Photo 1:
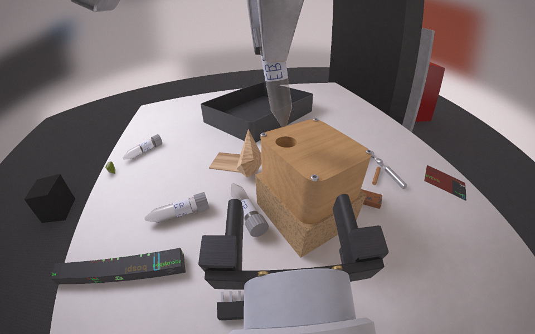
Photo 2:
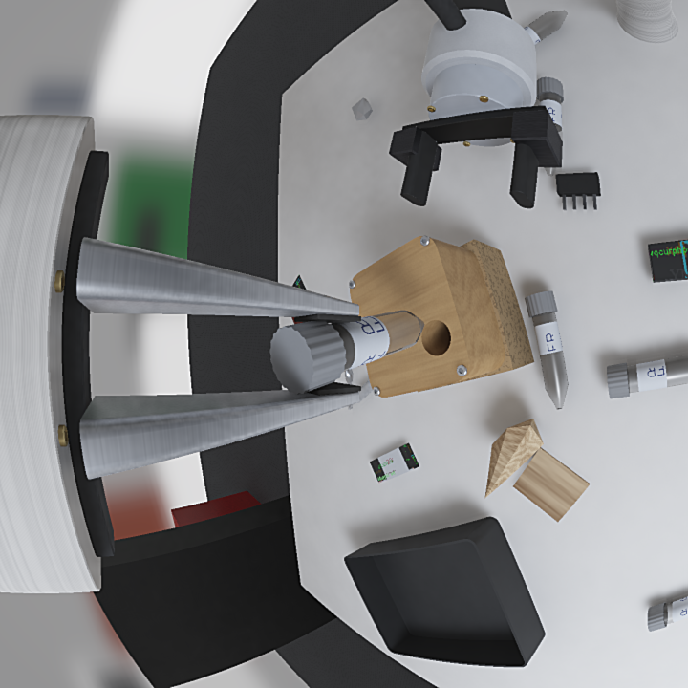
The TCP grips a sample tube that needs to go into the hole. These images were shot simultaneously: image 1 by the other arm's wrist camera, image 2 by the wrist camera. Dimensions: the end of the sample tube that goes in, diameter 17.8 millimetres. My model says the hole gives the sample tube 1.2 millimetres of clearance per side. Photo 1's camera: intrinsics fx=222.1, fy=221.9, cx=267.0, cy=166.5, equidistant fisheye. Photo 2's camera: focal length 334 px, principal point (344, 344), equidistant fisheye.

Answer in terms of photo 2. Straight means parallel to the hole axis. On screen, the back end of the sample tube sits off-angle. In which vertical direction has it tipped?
Down
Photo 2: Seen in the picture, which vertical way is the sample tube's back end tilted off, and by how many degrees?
Down, 7°
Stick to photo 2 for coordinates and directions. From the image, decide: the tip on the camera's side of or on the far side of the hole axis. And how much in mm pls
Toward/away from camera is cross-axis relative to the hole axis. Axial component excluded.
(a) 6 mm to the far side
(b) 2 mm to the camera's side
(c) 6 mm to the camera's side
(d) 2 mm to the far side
c
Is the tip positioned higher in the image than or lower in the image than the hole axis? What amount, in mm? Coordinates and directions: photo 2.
8 mm higher
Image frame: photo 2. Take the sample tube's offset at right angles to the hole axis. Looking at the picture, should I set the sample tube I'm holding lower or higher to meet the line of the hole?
lower
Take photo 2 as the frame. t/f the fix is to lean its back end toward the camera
false
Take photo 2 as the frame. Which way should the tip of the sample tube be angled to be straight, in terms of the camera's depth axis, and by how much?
Toward the camera, 7°
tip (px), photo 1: (284, 126)
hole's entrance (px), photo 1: (286, 141)
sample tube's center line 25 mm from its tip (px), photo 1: (279, 97)
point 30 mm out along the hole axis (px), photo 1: (287, 112)
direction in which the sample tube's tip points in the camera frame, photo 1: [0.17, 0.83, 0.53]
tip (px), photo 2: (420, 324)
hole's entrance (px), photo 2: (435, 338)
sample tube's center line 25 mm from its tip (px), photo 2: (393, 332)
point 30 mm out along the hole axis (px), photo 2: (401, 340)
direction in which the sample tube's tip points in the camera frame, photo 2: [0.67, -0.18, 0.72]
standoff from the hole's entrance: 21 mm
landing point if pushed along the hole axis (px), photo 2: (443, 323)
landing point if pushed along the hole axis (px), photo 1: (283, 146)
